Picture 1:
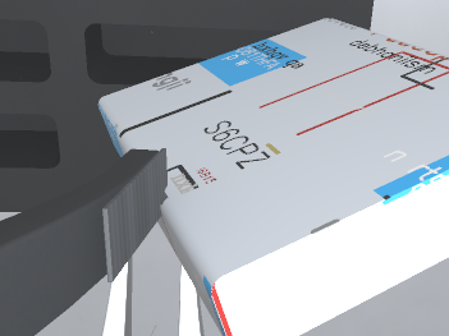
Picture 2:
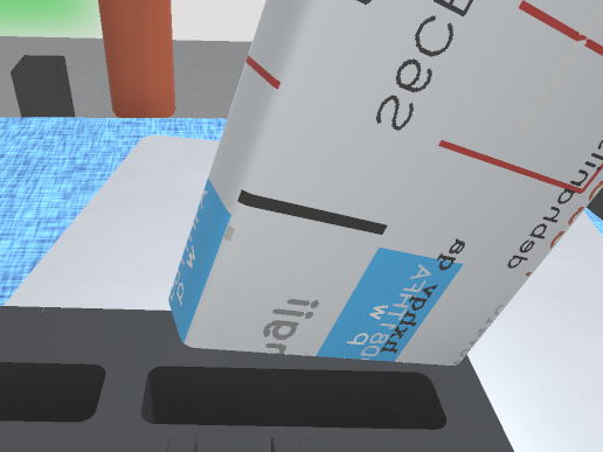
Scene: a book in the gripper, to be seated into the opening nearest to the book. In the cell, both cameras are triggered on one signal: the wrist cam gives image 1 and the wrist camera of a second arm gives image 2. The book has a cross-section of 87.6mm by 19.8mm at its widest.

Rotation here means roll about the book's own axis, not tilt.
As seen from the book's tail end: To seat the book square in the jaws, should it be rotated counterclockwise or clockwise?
Clockwise
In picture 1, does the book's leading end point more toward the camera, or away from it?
Away
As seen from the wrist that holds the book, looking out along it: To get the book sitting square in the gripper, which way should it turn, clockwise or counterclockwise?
Clockwise
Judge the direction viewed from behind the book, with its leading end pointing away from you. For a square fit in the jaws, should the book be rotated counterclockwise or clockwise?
Clockwise
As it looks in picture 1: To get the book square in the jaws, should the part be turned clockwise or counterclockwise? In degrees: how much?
Clockwise, 15.2°
